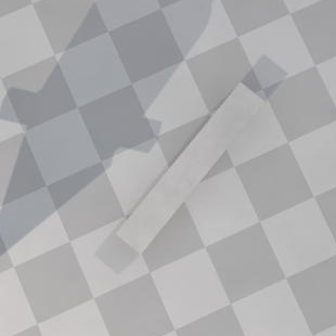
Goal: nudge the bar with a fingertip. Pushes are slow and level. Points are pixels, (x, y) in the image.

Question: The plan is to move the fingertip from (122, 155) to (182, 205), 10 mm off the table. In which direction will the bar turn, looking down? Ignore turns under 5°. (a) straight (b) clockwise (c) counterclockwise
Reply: c
